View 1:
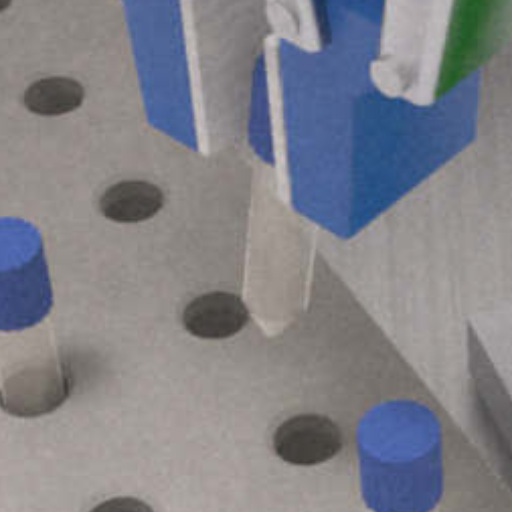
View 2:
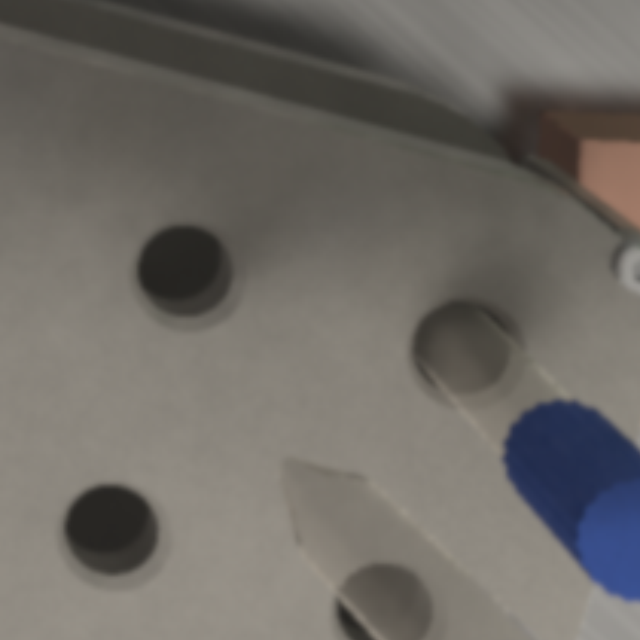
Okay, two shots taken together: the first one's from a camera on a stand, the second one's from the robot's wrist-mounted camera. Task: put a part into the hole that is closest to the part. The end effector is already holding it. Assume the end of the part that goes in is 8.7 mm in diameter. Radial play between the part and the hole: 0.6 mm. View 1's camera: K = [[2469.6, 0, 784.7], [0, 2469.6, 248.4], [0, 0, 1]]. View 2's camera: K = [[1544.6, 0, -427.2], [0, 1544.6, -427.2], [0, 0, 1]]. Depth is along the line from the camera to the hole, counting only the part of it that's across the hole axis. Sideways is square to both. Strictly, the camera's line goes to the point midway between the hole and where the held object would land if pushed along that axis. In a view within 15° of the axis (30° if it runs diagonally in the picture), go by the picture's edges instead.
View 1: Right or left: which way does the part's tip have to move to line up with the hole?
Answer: right
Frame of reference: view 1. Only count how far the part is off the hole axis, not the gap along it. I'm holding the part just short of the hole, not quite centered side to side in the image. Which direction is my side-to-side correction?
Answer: Rightward.
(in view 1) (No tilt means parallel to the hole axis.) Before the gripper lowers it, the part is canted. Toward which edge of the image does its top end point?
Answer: Right
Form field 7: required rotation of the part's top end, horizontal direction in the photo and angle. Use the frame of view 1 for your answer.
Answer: Left, 7°
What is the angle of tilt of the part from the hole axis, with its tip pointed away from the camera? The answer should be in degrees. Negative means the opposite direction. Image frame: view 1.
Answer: 8
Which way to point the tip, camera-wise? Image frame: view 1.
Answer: Toward the camera.
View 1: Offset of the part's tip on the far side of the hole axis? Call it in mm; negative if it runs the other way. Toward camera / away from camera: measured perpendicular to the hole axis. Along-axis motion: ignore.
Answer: -3
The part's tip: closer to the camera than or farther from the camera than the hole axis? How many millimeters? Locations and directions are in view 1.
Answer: closer, 3 mm
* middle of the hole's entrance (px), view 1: (307, 434)
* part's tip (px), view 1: (272, 330)
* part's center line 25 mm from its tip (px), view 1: (284, 216)
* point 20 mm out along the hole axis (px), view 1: (297, 340)
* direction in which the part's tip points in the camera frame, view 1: [-0.22, 0.61, 0.76]
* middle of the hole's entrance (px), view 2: (188, 275)
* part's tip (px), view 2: (289, 469)
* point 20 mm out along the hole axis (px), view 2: (259, 382)
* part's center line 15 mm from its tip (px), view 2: (400, 583)
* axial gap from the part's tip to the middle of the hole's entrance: 26 mm
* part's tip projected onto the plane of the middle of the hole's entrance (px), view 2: (192, 318)
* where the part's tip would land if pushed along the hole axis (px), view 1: (286, 453)
